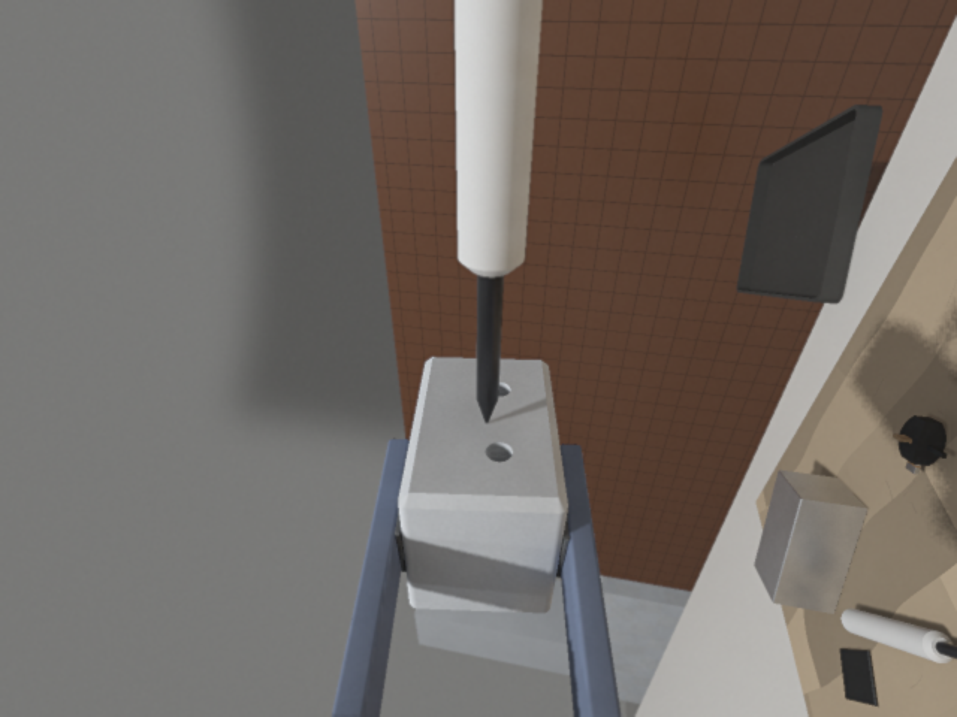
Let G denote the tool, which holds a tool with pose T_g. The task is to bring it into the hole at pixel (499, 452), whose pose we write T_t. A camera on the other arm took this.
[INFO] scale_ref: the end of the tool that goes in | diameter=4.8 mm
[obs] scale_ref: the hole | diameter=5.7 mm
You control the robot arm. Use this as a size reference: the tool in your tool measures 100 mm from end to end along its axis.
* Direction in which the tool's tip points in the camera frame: [-0.01, 0.81, 0.59]
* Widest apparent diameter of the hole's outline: 27 px
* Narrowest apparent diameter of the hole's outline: 20 px
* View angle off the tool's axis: 47°
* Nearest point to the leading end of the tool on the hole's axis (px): (499, 451)
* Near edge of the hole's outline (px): (498, 462)
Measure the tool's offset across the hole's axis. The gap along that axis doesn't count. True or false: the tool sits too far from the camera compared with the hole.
True
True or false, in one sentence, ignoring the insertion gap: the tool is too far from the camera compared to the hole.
True, it is too far from the camera.
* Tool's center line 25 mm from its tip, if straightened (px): (489, 325)
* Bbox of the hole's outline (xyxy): [485, 442, 512, 462]
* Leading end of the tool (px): (486, 422)
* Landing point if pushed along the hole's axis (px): (486, 423)
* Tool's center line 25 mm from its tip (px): (489, 326)
